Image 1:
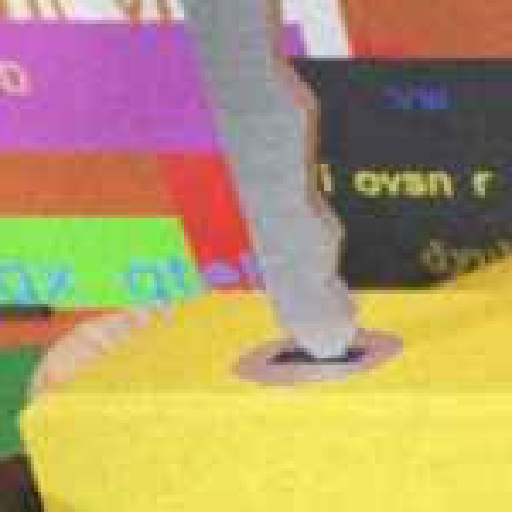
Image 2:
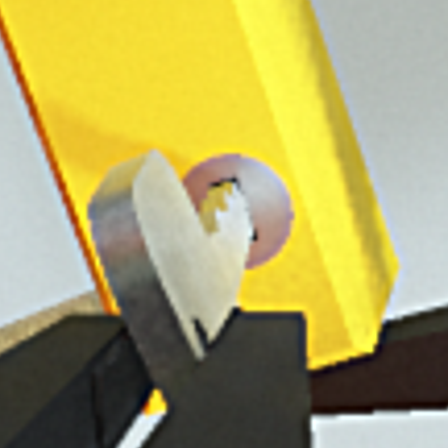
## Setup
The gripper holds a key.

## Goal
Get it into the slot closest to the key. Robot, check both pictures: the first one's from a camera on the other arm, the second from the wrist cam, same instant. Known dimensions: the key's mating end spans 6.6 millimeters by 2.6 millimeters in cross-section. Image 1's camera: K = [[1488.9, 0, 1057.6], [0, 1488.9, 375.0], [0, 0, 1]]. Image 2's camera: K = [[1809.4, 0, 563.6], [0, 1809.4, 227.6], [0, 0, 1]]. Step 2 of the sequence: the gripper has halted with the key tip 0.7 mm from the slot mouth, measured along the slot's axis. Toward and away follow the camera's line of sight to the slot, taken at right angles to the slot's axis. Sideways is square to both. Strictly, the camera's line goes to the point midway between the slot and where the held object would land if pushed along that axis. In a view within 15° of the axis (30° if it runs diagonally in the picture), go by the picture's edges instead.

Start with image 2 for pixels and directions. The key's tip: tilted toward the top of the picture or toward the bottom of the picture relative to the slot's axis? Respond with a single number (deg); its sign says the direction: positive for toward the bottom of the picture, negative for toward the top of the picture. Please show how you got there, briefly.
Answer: Tip at (230, 199)
50 mm back along its center line: (187, 335)
If it were straight, that would be at (115, 348)
The difference has a component of 12.2 px toward the top of the picture
At about 12.37 px/mm, that's 12.2 / 12.37 = 1.0 mm
Its rear end leans asin(1.0 / 50) = 1° that way, so its tip points toward the bottom of the picture
=> 1
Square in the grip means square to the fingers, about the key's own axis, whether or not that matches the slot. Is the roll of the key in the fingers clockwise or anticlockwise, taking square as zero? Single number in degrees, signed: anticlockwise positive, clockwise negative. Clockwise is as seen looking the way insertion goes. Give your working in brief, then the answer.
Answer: Across its tip, its midline runs from (218, 204) to (241, 194)
Square in the fingers, that would run from (217, 200) to (242, 199)
So it's rolled about 21° anticlockwise
=> 21
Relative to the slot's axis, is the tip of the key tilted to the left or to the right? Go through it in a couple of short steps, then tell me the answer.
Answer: Tip at (230, 199)
50 mm back along its center line: (187, 335)
If it were straight, that would be at (115, 348)
The difference has a component of 72.4 px to the right
At about 12.94 px/mm, that's 72.4 / 12.94 = 5.6 mm
Its rear end leans asin(5.6 / 50) = 6° that way, so its tip points to the left
=> left
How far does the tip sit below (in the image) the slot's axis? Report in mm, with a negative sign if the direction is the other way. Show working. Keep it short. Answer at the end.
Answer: Tip at (230, 199), slot at (233, 212)
Gap along the axis ≈ 0.7 mm
Pushed straight in, it lands at (231, 198)
Its miss has a component of 14.6 px toward the top of the picture
Scale that way ≈ 9.32 px/mm
Offset = 14.6 / 9.32 = 1.6 mm
=> -1.6
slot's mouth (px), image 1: (319, 356)
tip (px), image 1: (335, 349)
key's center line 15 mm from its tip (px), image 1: (286, 175)
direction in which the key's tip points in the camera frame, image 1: [0.01, 0.87, 0.49]
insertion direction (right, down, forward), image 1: [0.00, 0.92, 0.38]
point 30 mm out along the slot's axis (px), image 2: (173, 293)
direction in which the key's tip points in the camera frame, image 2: [-0.11, -0.22, 0.97]
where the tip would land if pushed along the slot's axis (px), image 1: (336, 357)
